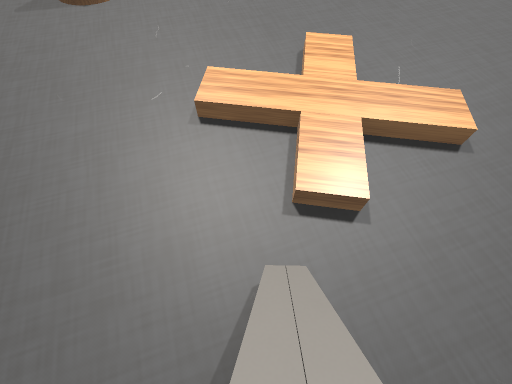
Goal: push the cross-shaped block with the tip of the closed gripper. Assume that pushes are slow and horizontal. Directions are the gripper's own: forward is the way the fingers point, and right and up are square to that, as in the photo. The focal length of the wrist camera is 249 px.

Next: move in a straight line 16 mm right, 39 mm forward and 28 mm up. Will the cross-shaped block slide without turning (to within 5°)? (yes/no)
yes
